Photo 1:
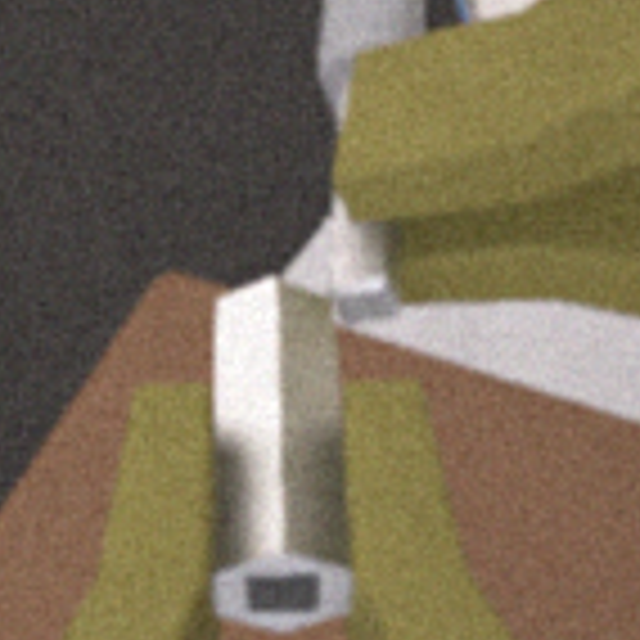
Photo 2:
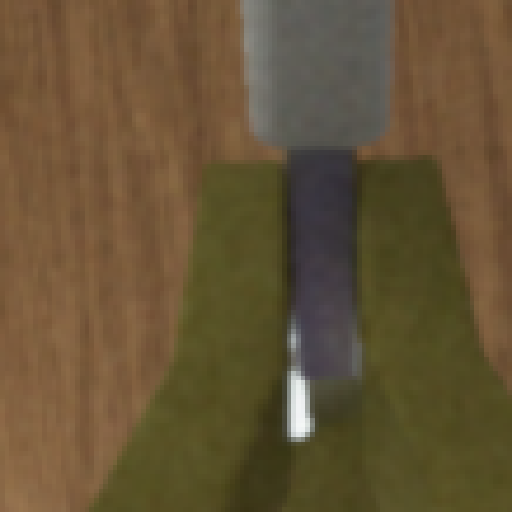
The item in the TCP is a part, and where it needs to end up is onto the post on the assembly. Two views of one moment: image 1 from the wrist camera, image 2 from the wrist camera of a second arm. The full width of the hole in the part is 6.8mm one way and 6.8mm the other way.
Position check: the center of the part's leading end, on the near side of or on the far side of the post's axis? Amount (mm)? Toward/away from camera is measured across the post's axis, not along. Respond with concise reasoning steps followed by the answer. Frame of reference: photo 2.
Photo 2: leading end at [311, 289], post at [325, 357]
Photo 1: leading end at [275, 319], post at [365, 307]
Let g be the gap along the axis, d the offset away from photo 2's camera, and s the offset to the right in photo 2
s ≈ -1.3 mm
In photo 2 it looks -7.3 mm out along the axis: 0.58 g - 0.81 d - 0.01 s = -7.3
In photo 1 it looks 1.6 mm out along the axis: 0.74 g + 0.2 d + 0.64 s = 1.6
Solving: g = 0.7 mm, d = 9.5 mm
So: 9.5 mm to the far side
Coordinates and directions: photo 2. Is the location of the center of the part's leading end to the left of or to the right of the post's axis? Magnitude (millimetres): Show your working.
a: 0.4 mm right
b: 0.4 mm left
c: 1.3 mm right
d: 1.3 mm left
Leading end at [311, 289], post at [325, 357]
Gap along the axis ≈ 0.7 mm
Pushed straight on, it lands at [311, 285]
Its miss has a component of 11.8 px left
Scale that way ≈ 9.34 px/mm
Offset = 11.8 / 9.34 = 1.3 mm
So: d
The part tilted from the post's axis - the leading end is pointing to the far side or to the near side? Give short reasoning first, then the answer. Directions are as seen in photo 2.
Leading end at [311, 289]
20 mm back along its center line: [321, 407]
If it were straight, that would be at [314, 395]
The difference has a component of 12.1 px to the near side
At about 7.27 px/mm, that's 12.1 / 7.27 = 1.7 mm
Its back end leans asin(1.7 / 20) = 5° that way, so its leading end points to the far side
So: far side
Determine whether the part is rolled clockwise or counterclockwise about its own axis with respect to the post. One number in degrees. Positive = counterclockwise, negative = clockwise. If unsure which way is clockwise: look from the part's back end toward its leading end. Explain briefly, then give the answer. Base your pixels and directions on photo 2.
Across its leading end, its midline runs from [255, 306] to [367, 273]
Matched to the post, that would run from [252, 292] to [370, 286]
So it's rolled about 18° clockwise
So: -18
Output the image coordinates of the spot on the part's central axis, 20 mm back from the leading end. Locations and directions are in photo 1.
[279, 478]
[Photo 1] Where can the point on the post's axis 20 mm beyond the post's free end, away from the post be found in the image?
[360, 465]
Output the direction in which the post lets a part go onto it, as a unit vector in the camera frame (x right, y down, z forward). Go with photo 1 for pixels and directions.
[0.07, -0.70, 0.71]
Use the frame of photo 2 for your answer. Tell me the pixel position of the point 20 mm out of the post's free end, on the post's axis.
[327, 463]
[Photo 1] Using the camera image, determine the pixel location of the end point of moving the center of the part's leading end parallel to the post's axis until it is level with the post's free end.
[276, 314]
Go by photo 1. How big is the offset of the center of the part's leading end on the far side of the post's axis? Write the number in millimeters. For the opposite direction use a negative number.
2.0
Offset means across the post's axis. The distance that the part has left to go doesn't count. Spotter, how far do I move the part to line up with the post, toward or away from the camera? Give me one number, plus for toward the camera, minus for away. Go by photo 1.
+2.0 mm
